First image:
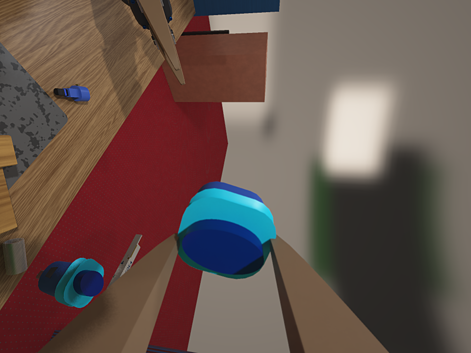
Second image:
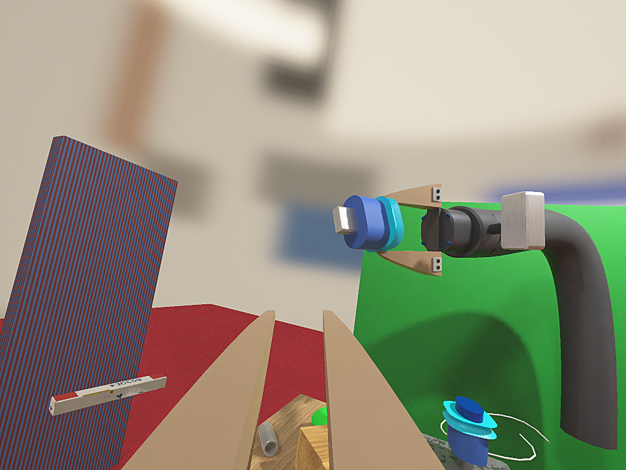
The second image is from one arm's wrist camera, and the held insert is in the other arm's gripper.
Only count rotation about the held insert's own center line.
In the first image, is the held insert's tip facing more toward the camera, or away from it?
away

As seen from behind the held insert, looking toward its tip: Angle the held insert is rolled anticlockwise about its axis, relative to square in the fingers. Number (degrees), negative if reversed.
-18.2

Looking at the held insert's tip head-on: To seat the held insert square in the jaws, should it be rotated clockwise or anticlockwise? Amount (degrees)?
18.2 deg clockwise
